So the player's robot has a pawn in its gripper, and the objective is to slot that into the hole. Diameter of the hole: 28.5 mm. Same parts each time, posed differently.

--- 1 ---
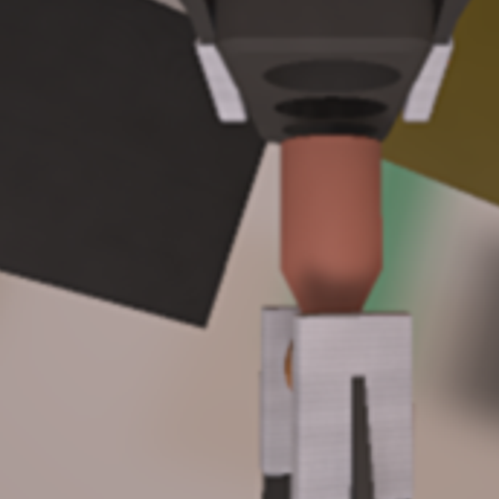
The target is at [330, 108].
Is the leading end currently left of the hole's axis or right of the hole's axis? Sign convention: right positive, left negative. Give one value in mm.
0
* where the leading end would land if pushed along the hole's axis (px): [330, 108]
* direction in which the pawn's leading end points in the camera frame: [0.00, -0.99, 0.13]
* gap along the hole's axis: 9 mm

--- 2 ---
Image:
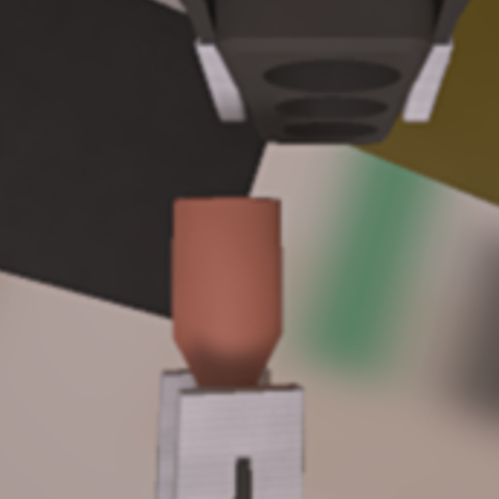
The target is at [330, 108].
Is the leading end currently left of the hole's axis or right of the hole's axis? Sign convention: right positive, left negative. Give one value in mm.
-24
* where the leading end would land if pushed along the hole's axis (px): [230, 101]
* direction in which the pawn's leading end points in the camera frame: [-0.01, -0.99, 0.10]
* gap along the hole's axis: 23 mm

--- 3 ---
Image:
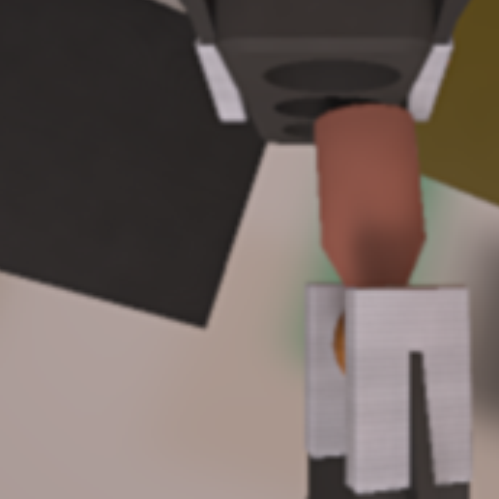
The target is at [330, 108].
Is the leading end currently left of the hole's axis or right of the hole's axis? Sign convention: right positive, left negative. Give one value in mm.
8
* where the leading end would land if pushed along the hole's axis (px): [363, 109]
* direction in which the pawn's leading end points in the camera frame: [-0.06, -0.95, 0.30]
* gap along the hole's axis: 3 mm

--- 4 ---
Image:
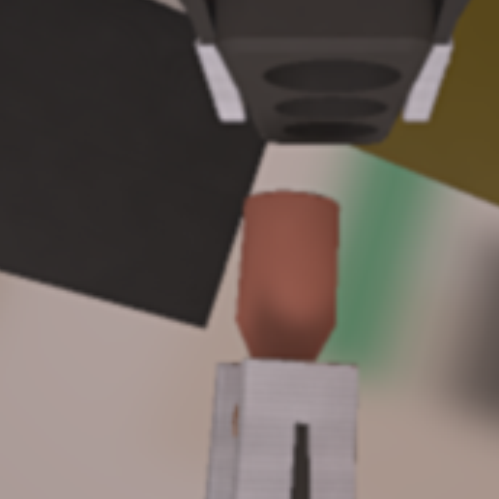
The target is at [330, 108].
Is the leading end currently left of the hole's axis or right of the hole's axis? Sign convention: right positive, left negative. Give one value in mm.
-10
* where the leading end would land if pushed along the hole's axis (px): [293, 118]
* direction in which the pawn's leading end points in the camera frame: [0.04, -0.95, 0.32]
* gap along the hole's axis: 23 mm

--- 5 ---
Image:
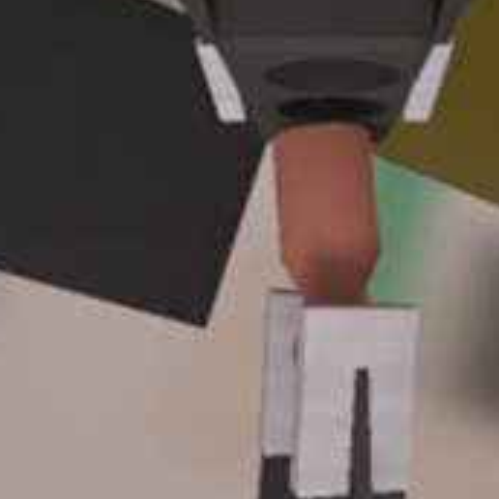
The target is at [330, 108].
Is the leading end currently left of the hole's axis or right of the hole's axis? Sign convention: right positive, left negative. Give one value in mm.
-3
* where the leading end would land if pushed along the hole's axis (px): [320, 113]
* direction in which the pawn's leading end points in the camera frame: [-0.08, -0.97, 0.22]
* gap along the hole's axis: 6 mm

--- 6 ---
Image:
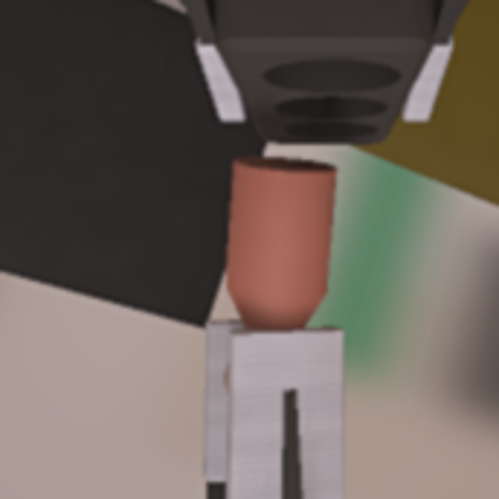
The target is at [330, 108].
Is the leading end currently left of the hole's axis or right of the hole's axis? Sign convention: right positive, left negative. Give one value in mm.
-11
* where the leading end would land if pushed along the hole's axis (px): [286, 105]
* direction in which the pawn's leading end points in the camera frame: [0.08, -0.99, -0.11]
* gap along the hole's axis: 14 mm

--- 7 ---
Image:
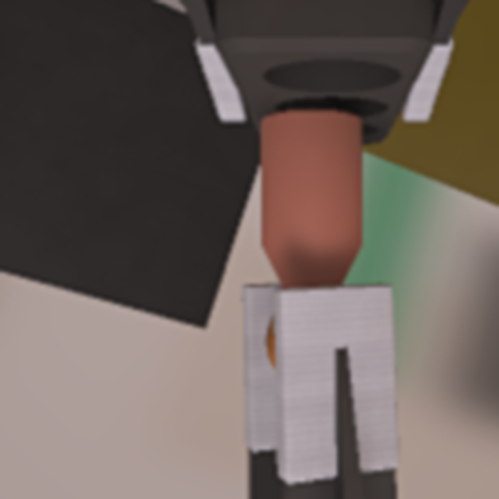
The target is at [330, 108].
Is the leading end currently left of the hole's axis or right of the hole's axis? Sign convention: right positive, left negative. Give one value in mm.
-5
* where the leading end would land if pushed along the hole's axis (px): [311, 109]
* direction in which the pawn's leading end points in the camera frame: [-0.01, -0.99, 0.15]
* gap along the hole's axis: 3 mm

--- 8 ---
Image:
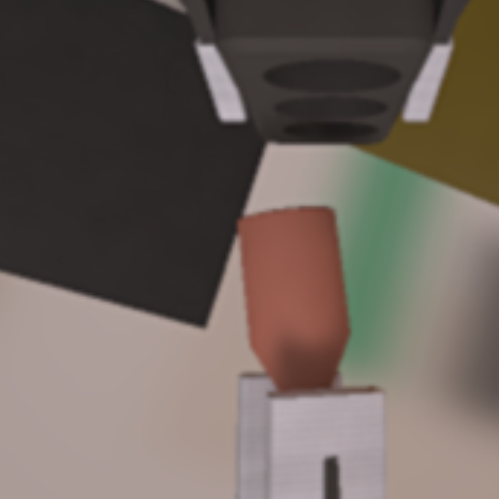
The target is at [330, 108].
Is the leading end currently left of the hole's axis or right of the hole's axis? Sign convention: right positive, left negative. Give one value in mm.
-11
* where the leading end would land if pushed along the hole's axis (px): [286, 113]
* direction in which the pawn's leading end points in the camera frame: [-0.12, -0.97, 0.21]
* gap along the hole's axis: 26 mm
